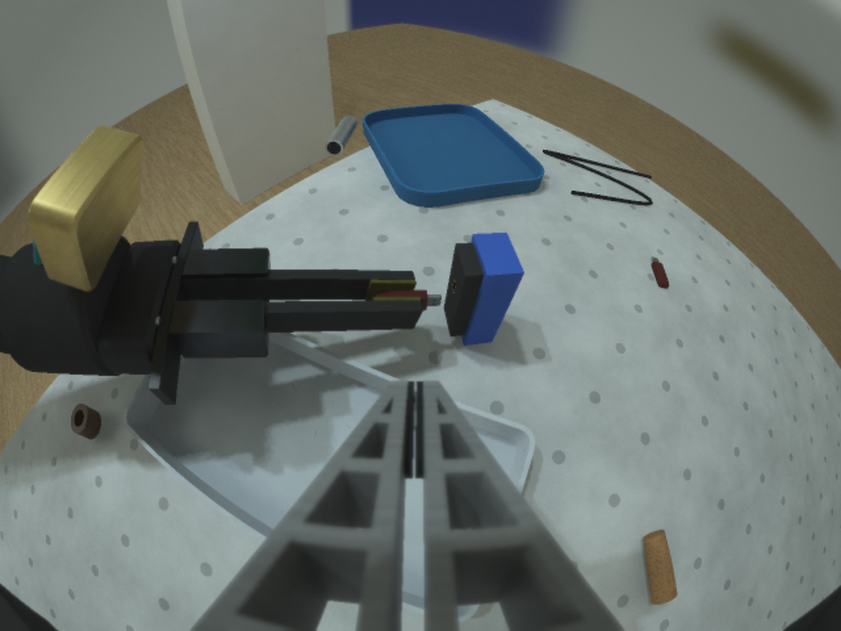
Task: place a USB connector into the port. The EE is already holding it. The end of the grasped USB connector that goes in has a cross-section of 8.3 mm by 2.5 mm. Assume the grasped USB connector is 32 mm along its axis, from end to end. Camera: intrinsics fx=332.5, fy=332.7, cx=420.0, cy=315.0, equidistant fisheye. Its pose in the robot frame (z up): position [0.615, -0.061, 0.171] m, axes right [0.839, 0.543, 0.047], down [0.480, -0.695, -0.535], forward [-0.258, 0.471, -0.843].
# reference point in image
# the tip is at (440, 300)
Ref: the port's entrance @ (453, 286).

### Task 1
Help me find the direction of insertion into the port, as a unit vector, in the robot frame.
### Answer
[0.75, 0.67, 0.00]
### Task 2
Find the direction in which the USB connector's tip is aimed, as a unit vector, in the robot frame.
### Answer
[0.81, 0.59, 0.00]
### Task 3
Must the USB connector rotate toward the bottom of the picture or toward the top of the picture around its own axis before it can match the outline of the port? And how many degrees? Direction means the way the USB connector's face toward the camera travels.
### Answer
Can't tell exactly from this view: probably between 6° up and 31° down. A closer look or another angle would help.
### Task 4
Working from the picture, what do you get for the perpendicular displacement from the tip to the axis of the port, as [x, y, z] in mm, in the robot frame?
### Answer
[-2.5, 2.8, 5.3]
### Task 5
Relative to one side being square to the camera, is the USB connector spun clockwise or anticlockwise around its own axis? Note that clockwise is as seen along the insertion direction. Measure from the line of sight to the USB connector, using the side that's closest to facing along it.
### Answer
anticlockwise
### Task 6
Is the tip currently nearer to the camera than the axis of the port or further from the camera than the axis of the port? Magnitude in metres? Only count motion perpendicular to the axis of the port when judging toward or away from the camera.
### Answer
Hard to tell from this view: somewhere between 0.004 m nearer and 0.008 m further. I'd look again from closer, or from another side.
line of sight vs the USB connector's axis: 82°
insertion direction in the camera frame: [0.99, -0.10, 0.12]
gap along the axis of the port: 0.007 m
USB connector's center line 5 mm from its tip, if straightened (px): (430, 301)
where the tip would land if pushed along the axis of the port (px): (454, 298)
